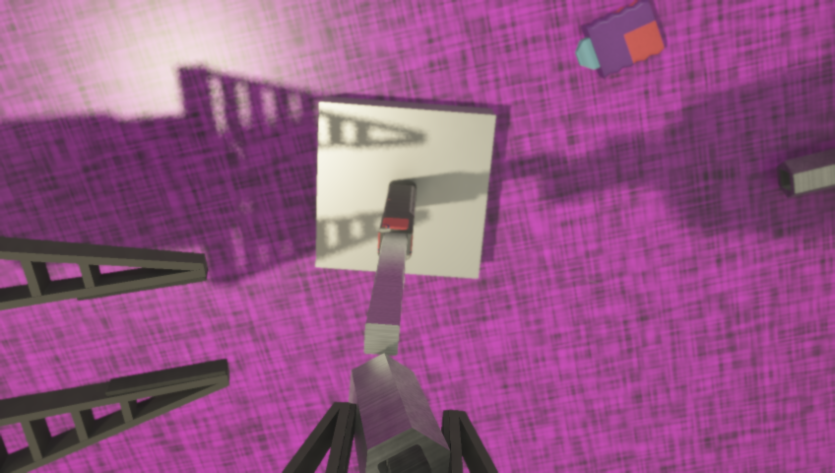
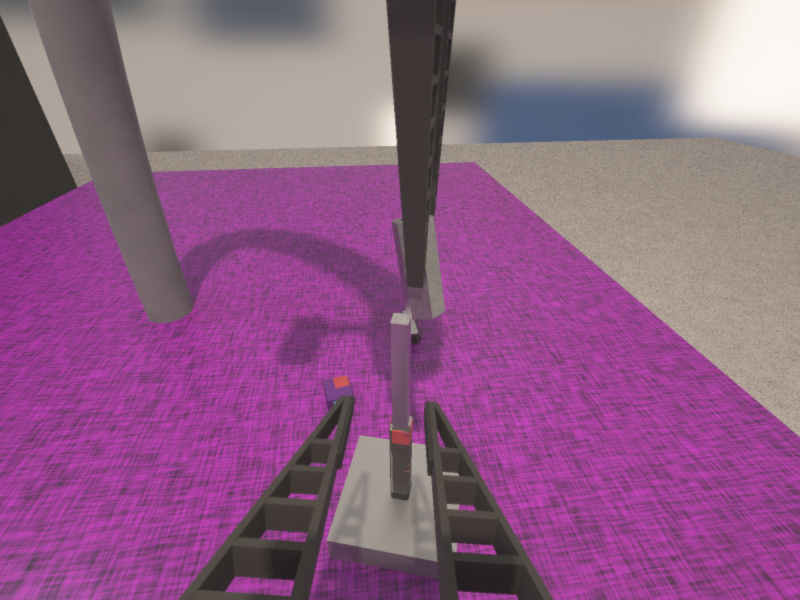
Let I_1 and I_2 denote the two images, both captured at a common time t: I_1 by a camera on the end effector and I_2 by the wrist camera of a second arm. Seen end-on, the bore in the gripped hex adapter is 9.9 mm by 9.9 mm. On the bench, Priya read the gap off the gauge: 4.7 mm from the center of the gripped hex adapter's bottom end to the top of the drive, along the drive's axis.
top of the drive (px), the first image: [381, 339]
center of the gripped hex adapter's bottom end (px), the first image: [381, 387]
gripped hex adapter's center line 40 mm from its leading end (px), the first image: [401, 455]
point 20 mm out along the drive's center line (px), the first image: [376, 376]
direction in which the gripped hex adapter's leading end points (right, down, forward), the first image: [-0.17, -0.15, 0.97]
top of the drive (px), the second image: [401, 318]
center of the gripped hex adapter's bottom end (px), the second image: [425, 312]
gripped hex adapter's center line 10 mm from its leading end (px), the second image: [422, 294]
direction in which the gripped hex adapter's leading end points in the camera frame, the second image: [0.15, 0.92, 0.35]
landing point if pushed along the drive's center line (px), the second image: [425, 320]
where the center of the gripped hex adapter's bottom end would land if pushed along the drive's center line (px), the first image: [382, 378]

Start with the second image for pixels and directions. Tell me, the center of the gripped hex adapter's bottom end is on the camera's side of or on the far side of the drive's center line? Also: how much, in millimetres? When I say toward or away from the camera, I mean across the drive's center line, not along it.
camera's side, 0.9 mm

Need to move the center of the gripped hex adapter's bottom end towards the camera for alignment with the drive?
no

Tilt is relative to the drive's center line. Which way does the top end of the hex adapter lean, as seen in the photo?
Left

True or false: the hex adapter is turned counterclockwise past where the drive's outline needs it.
True

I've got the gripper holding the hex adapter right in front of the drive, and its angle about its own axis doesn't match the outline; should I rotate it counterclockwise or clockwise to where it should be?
Rotate it 28° clockwise.

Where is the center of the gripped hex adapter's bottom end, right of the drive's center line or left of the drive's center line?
right

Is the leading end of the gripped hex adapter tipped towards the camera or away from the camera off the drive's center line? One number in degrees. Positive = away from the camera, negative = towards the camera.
-11
